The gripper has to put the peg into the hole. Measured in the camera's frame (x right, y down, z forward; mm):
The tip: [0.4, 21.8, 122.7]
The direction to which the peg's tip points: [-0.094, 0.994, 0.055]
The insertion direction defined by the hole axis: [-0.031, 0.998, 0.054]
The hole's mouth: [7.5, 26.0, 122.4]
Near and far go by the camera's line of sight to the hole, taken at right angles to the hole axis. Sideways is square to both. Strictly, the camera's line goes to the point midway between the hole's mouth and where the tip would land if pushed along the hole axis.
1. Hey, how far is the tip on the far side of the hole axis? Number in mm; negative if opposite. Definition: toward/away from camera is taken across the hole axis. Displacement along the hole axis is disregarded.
0
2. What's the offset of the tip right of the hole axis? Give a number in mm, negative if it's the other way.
-7
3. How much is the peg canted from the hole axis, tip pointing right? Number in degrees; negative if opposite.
-3.6
